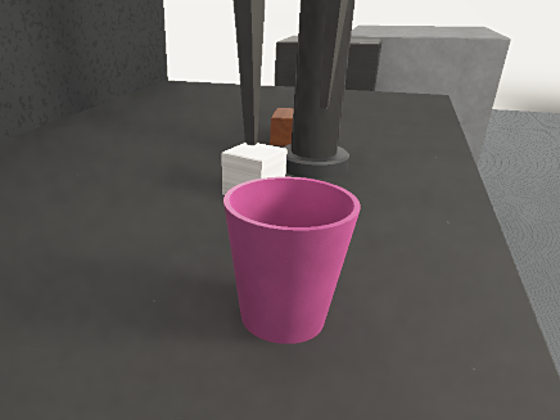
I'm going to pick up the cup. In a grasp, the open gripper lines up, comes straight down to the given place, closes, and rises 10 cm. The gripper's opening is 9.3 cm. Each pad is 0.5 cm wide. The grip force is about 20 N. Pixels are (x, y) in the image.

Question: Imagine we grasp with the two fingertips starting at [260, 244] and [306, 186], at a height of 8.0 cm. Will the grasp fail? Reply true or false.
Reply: false
